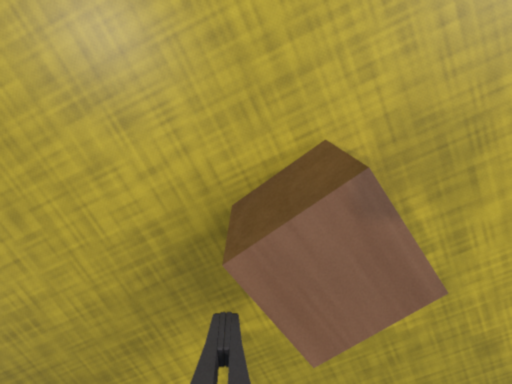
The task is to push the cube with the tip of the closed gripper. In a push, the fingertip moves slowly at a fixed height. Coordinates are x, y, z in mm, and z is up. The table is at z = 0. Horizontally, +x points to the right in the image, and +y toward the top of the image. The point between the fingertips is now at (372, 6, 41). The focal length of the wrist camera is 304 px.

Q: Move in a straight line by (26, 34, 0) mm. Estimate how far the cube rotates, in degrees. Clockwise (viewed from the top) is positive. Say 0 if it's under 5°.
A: 23
